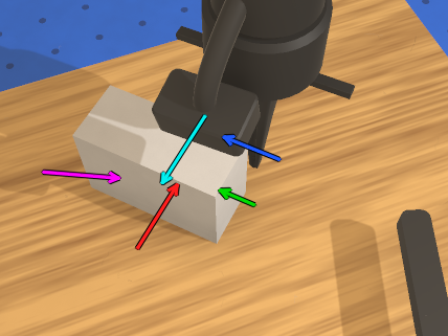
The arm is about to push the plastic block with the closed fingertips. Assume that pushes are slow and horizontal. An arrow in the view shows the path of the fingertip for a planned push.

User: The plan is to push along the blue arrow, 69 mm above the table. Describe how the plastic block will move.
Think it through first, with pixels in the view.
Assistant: The push goes from [279, 159] to [224, 137].
In the view, it goes mostly left.
The center of mass is at [164, 165]. Projected to the push's height, it's at [160, 142].
The push's line passes above the center of mass.
Pushing left, above the center of mass, turns it counterclockwise.
Answer: It slides, and turns counterclockwise by about 5° (seen from above).
